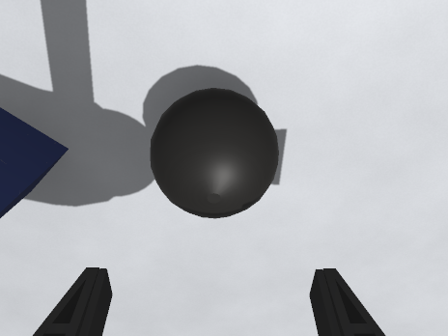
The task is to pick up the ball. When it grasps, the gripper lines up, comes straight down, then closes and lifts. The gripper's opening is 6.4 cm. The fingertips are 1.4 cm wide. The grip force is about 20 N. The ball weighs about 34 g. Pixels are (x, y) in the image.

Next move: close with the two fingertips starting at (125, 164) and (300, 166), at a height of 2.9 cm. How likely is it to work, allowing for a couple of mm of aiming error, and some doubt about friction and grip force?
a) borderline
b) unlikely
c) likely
c
